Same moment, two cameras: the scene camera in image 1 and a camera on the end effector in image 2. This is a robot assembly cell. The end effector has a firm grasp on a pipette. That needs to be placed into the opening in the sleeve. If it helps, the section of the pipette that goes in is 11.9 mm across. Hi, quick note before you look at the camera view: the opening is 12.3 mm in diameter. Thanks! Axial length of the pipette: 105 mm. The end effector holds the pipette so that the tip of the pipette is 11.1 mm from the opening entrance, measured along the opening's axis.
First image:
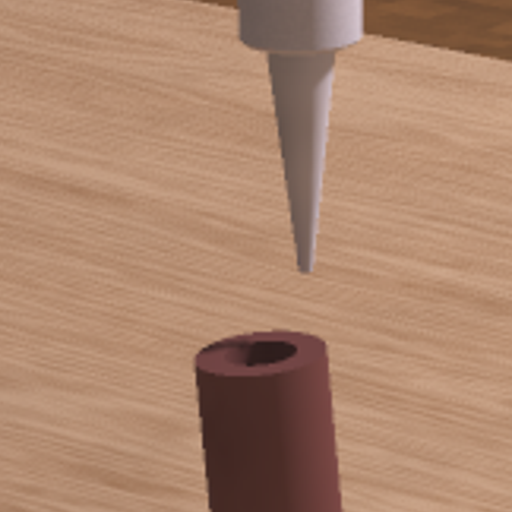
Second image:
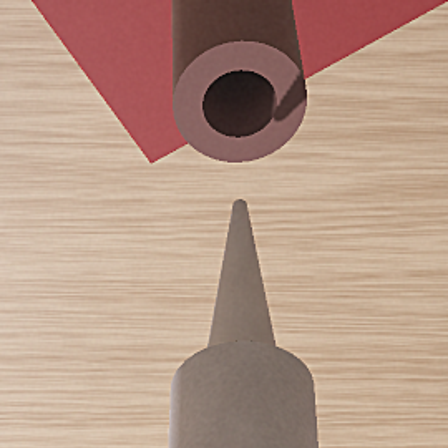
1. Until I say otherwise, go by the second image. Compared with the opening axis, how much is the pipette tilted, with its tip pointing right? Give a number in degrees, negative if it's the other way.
2
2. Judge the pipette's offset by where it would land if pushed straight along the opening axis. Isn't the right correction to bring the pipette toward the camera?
Yes
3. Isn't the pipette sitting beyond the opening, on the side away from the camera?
Yes
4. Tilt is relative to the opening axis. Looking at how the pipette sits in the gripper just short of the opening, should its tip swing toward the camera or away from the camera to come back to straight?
Its tip should swing 3° away from the camera.
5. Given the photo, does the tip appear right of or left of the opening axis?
left
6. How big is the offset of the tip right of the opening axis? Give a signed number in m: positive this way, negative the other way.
-0.0013
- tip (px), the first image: x=305, y=271
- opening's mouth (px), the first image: x=260, y=353
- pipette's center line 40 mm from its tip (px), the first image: x=300, y=44
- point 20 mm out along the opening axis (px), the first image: x=249, y=241
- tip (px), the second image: x=239, y=204
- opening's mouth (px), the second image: x=239, y=104
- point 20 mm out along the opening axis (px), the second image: x=245, y=173
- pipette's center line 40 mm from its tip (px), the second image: x=241, y=383
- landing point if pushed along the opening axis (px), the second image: x=236, y=167
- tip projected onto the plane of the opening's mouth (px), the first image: x=311, y=332
